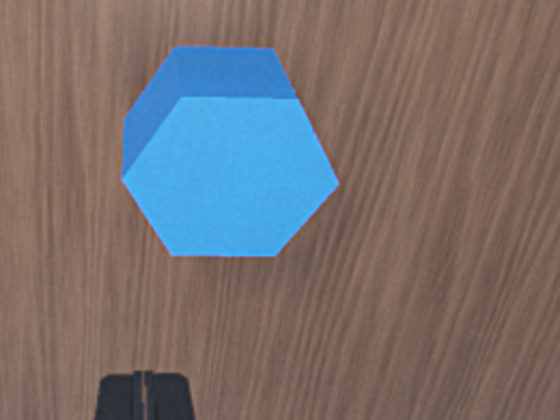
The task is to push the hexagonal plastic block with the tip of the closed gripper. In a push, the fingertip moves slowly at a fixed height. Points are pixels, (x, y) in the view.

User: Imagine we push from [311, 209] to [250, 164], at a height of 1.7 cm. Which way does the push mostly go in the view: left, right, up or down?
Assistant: left

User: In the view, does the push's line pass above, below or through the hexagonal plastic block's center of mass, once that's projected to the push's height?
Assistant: Through it

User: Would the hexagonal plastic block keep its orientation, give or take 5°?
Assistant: Yes.
